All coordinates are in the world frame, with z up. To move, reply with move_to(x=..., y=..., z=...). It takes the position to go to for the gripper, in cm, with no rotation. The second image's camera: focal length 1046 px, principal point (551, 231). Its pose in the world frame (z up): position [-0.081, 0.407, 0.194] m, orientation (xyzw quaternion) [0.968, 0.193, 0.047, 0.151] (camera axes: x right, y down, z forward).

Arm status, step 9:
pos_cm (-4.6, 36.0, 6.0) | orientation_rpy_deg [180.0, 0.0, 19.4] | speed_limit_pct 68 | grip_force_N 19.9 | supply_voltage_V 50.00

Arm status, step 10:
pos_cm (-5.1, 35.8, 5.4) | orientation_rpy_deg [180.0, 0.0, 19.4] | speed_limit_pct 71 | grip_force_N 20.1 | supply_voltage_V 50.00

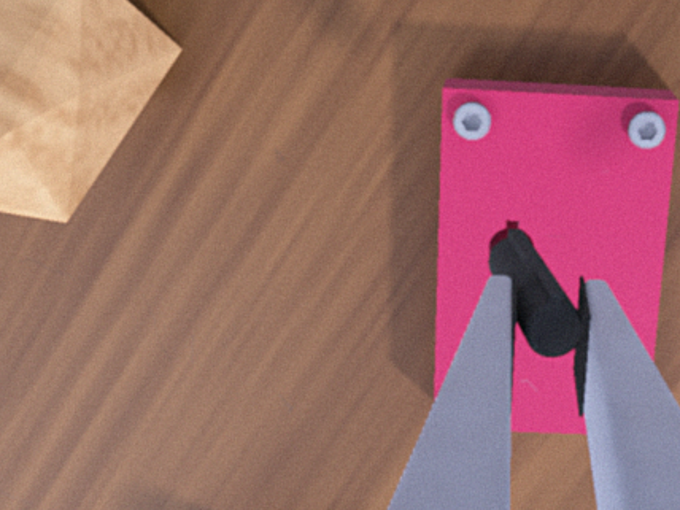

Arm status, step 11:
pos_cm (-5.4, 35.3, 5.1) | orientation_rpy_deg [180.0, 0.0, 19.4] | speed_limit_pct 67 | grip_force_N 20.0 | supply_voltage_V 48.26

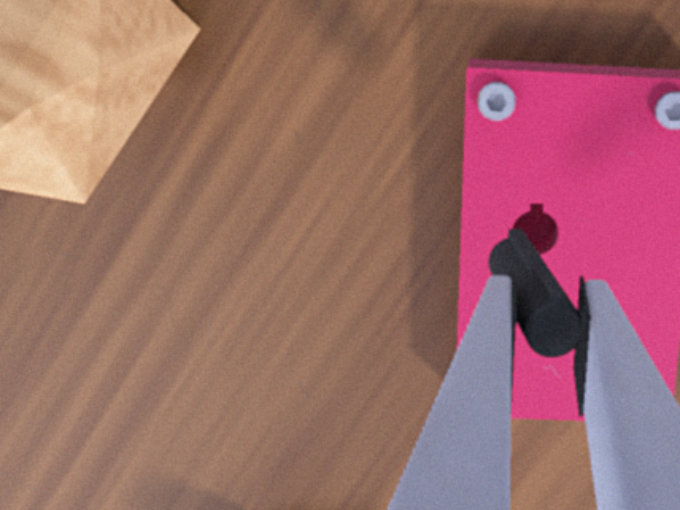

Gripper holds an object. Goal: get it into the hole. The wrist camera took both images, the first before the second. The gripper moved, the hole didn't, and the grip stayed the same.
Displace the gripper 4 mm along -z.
move_to(x=-5.4, y=35.3, z=4.7)
